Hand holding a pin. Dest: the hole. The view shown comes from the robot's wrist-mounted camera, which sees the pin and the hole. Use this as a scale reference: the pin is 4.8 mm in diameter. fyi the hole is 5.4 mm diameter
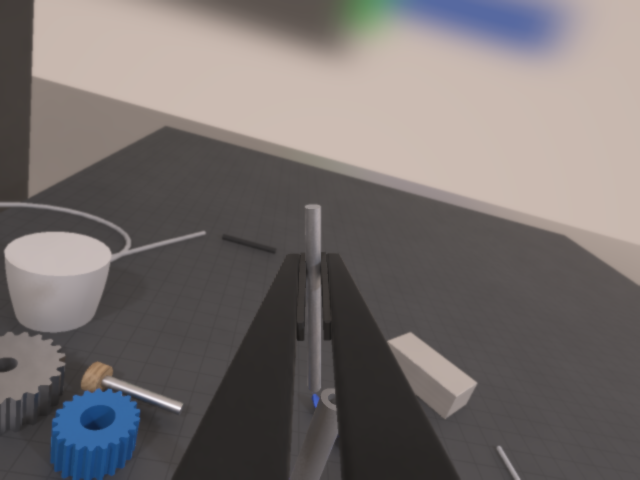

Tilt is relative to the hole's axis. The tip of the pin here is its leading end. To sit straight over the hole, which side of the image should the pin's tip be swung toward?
Left
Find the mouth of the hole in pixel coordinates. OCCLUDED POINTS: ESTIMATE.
[335, 399]
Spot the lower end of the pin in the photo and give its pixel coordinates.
[314, 390]
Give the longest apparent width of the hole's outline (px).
15
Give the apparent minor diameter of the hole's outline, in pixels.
10
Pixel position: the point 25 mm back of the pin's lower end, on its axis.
[313, 331]
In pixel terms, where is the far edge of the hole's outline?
[336, 394]
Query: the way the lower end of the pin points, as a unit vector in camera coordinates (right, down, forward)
[0.00, 0.93, 0.38]
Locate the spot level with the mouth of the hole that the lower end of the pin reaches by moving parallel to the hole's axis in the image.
[314, 391]
